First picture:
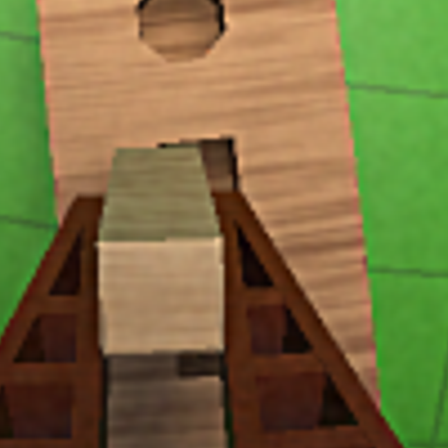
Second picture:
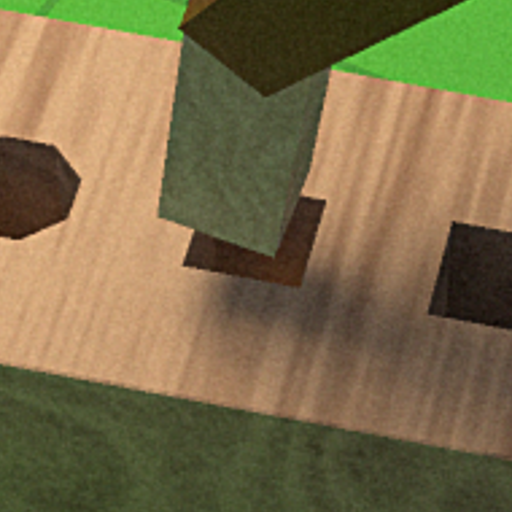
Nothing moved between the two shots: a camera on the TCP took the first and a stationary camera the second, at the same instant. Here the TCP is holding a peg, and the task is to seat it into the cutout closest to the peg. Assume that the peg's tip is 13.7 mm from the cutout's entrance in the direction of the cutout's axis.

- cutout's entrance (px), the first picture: (199, 178)
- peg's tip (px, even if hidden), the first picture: (157, 186)
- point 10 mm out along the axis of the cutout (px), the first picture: (201, 182)
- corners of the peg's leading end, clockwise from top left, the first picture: (119, 151), (193, 148), (195, 219), (122, 222)
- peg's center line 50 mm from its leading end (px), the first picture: (160, 271)
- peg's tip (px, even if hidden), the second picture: (233, 197)
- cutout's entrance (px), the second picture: (255, 232)
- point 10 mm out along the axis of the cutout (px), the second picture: (253, 173)
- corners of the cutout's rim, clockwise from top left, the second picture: (210, 178), (327, 200), (300, 288), (181, 266)
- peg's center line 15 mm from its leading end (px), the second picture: (249, 107)
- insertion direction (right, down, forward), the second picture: [-0.05, 0.50, 0.86]
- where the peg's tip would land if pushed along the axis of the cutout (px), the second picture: (235, 278)
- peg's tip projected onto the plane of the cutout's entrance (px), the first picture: (157, 180)
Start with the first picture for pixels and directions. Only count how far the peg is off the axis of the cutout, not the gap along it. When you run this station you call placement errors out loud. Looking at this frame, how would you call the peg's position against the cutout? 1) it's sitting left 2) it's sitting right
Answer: 1
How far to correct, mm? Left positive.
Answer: -7.6 mm
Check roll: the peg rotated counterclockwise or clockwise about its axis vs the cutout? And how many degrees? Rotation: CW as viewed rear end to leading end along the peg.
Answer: clockwise, 4°
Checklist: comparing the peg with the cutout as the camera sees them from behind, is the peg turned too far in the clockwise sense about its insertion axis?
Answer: Yes
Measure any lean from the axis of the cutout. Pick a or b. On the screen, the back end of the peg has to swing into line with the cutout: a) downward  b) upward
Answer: b
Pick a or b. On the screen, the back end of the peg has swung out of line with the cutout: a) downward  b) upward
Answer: a
